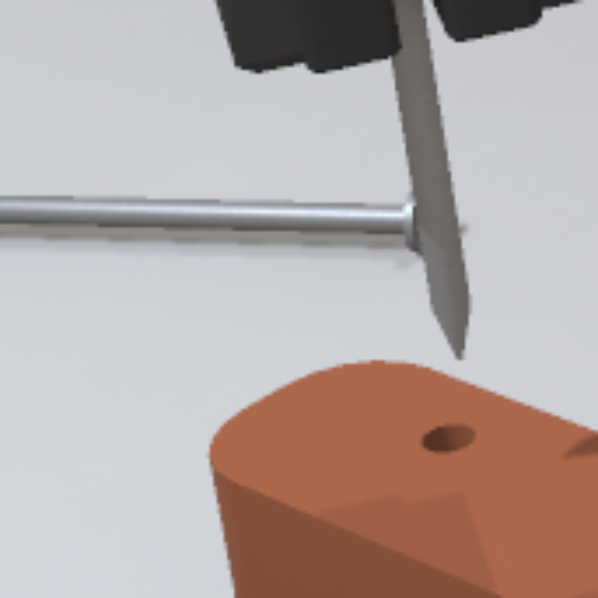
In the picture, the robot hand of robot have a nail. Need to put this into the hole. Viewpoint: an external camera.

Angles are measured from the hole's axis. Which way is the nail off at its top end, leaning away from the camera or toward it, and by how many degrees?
Away from the camera, 3°
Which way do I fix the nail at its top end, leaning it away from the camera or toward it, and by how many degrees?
Toward the camera, 3°
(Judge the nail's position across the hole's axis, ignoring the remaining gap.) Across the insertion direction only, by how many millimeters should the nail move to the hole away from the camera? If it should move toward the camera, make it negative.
+8.6 mm
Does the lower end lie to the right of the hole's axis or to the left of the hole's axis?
right
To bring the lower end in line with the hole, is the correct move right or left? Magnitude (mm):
left, 1.9 mm
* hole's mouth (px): (448, 438)
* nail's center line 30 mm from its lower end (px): (404, 12)
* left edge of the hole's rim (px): (421, 443)
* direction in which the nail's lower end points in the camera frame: [0.10, 0.93, 0.35]
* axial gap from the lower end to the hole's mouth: 11.8 mm
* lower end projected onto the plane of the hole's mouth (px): (479, 485)
